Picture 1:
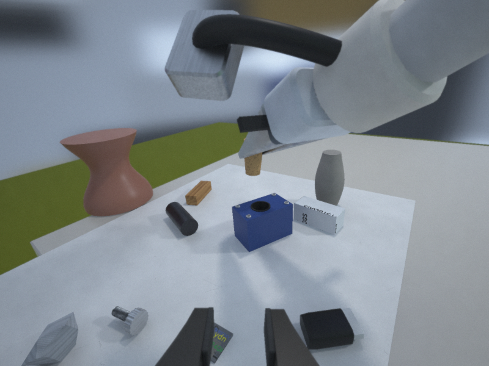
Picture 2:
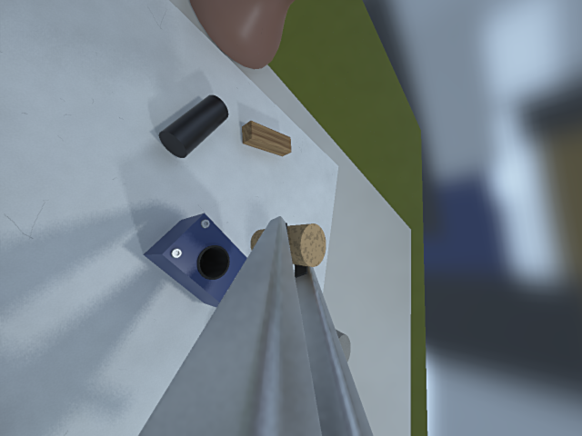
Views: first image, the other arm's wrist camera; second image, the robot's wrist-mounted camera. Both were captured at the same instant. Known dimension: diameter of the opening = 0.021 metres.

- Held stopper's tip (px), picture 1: (252, 173)
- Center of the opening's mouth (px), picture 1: (260, 205)
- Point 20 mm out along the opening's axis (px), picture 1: (259, 190)
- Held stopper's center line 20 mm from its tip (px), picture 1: (253, 157)
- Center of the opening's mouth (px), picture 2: (214, 262)
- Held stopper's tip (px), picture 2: (261, 243)
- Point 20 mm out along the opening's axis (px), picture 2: (229, 262)
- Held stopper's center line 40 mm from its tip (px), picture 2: (312, 245)
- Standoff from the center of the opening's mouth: 36.5 mm
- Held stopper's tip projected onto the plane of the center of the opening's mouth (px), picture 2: (230, 245)
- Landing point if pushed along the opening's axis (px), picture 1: (254, 199)

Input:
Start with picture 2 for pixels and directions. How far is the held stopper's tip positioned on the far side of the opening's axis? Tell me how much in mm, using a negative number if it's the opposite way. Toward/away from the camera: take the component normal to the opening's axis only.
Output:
12.4

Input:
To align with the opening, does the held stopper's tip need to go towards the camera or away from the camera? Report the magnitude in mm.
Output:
Towards, 12.4 mm

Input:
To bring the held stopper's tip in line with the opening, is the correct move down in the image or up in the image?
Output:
Down

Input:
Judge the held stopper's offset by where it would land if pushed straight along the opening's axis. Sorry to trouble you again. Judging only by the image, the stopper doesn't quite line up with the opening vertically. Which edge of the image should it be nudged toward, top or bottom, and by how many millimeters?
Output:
Bottom, 11.9 mm

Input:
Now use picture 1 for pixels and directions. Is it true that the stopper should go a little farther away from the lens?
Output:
No
